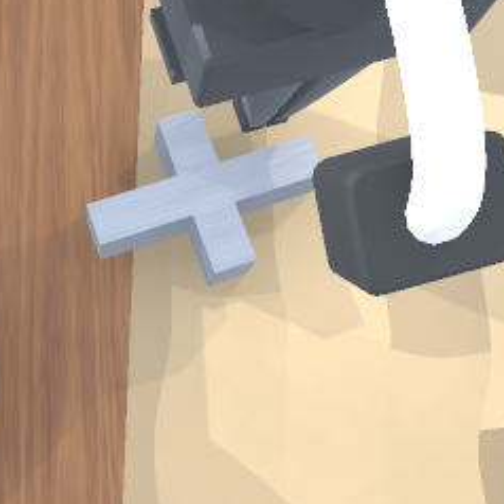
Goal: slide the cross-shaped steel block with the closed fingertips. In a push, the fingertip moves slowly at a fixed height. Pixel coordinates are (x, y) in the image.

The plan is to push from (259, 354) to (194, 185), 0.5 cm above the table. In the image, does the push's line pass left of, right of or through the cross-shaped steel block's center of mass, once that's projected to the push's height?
Through it

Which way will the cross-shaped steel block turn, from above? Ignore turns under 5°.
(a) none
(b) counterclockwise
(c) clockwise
a
